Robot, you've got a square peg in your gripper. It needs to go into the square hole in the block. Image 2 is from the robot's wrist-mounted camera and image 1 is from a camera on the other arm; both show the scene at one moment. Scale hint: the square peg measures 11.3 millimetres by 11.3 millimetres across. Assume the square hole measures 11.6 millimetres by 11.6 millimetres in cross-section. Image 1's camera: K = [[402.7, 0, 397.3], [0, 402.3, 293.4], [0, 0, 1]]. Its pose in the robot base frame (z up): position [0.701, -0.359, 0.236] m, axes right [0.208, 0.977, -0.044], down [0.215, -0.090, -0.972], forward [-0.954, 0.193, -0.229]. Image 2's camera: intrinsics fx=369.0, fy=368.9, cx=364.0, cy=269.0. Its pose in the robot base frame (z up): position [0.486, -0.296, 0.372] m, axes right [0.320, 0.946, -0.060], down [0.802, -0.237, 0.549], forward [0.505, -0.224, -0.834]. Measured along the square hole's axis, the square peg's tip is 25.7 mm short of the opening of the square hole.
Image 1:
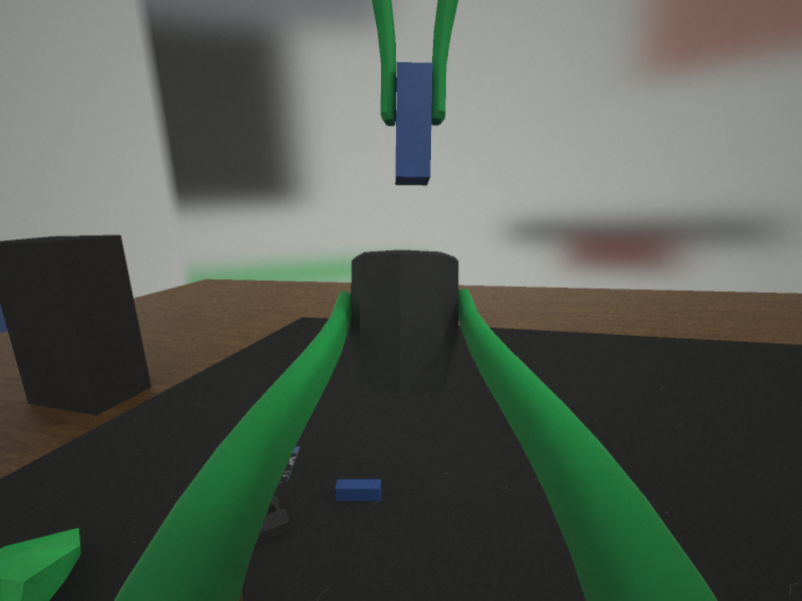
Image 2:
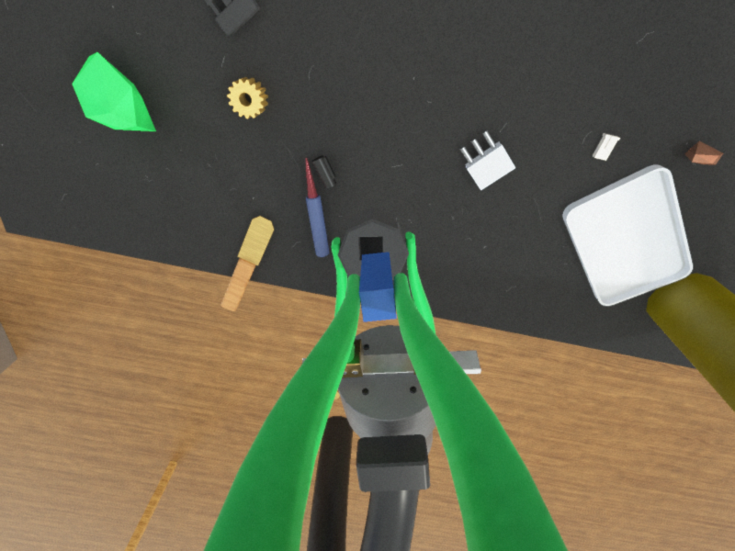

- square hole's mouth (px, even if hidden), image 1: x=402, y=257
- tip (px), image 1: x=412, y=181
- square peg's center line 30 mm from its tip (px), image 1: x=413, y=90
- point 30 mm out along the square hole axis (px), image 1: x=402, y=170
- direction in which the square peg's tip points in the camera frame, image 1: [-0.01, 1.00, 0.04]
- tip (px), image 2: x=377, y=265
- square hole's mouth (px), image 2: x=370, y=248
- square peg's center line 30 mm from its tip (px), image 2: x=377, y=297
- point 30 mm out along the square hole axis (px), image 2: x=369, y=267
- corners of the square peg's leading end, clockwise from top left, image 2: x=362, y=254, x=389, y=251, x=391, y=276, x=365, y=279
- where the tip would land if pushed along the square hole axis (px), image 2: x=377, y=250
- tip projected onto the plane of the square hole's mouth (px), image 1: x=411, y=257

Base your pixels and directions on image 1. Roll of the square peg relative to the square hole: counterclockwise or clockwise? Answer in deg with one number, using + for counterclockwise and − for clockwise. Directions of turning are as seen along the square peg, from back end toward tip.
5

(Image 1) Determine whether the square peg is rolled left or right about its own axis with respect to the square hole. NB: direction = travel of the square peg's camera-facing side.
right

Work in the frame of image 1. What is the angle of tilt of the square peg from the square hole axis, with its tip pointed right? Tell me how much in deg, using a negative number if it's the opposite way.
0

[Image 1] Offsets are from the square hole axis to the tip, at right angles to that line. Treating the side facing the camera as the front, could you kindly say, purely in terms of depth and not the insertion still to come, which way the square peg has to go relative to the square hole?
Toward the back

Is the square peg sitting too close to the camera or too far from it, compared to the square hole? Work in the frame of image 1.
Too close

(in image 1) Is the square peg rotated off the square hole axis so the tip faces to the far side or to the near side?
far side

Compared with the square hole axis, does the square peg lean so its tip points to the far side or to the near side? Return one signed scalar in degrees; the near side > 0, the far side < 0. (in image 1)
-4
